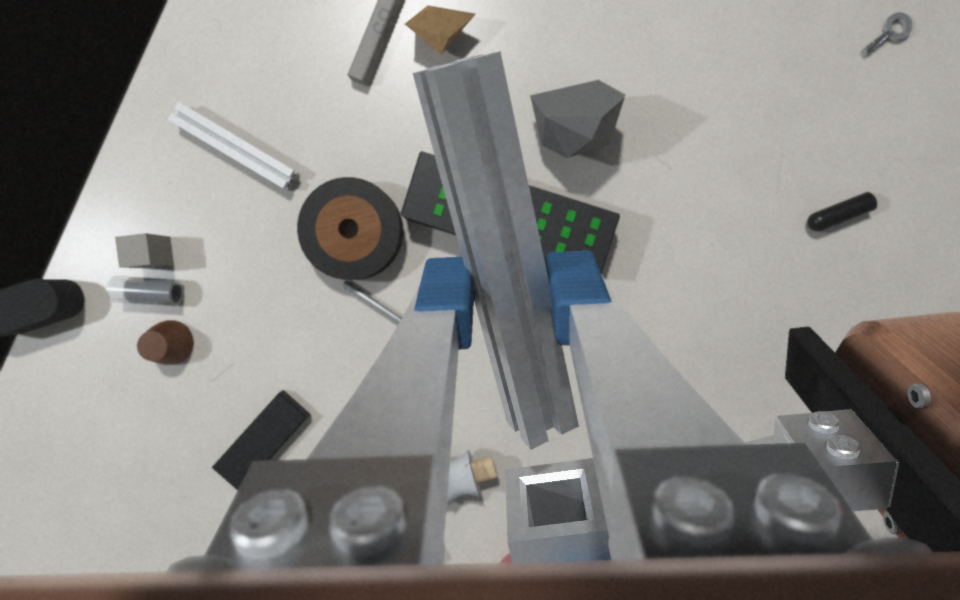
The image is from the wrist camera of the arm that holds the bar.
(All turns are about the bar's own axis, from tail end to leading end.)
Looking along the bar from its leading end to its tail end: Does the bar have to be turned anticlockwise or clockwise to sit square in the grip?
anticlockwise
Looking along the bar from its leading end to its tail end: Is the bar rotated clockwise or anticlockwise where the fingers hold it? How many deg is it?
24° clockwise
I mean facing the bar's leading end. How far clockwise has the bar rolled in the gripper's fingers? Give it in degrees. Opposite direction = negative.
24
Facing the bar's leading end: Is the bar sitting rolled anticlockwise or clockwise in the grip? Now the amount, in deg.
24° clockwise
